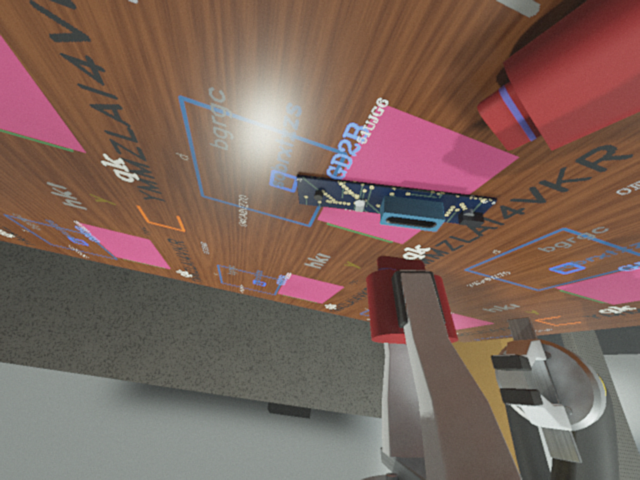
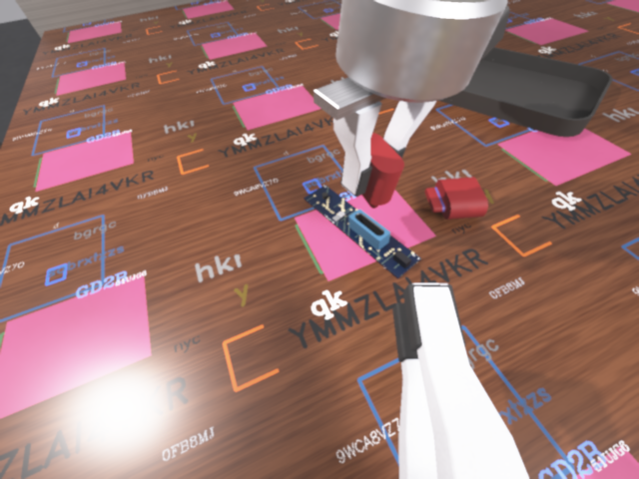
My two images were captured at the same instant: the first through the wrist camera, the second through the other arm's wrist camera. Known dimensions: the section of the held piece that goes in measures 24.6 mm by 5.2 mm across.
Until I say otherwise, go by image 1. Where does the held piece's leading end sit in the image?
(400, 260)
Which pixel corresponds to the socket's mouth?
(410, 222)
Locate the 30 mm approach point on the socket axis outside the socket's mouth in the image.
(412, 275)
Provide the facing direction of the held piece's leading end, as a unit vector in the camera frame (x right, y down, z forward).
[0.01, -0.84, 0.54]
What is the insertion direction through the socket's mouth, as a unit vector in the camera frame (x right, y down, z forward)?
[0.15, -0.87, 0.48]
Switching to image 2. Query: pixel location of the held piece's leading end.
(366, 195)
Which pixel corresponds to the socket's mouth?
(369, 224)
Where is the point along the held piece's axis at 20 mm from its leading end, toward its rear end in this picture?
(372, 173)
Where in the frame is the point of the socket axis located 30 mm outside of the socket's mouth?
(372, 193)
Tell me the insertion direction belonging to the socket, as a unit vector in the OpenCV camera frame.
[0.06, 0.61, 0.79]
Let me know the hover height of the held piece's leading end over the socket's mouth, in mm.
23.4
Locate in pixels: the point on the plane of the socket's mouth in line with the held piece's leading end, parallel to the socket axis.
(364, 219)
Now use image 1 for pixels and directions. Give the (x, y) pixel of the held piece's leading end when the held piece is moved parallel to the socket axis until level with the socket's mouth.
(400, 220)
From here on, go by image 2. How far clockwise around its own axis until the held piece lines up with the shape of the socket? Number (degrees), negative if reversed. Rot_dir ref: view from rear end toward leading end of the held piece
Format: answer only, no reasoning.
-13
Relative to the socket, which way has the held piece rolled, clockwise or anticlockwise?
Clockwise
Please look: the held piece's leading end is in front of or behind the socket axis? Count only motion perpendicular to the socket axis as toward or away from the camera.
Behind
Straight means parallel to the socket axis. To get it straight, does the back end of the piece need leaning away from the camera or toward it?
Away from the camera
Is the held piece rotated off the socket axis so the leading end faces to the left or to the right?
Left
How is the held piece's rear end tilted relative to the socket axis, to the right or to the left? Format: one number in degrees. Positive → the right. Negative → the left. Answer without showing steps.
8
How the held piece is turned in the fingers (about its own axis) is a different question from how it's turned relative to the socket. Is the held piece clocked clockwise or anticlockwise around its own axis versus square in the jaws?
Clockwise
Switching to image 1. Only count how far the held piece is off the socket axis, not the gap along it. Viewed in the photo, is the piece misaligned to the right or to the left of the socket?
Left
